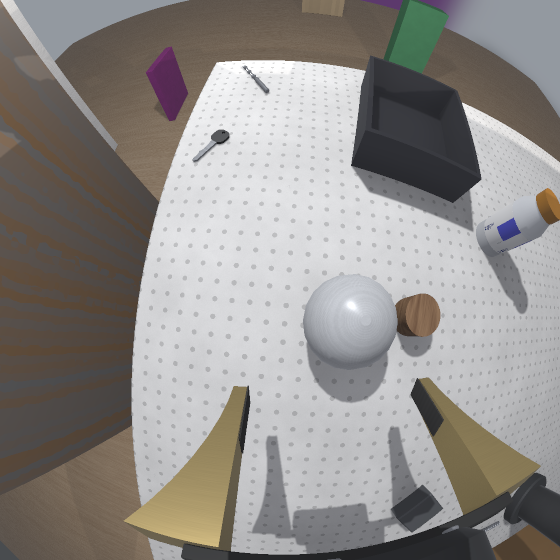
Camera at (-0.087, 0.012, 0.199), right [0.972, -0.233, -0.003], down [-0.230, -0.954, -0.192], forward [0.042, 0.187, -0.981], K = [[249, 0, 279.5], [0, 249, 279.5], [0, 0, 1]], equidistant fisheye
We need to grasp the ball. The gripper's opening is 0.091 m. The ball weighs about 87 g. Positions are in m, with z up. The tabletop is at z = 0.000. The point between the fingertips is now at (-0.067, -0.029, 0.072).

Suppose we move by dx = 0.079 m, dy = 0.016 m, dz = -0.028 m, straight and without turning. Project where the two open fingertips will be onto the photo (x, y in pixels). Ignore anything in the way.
(369, 327) and (472, 321)

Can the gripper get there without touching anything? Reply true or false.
false
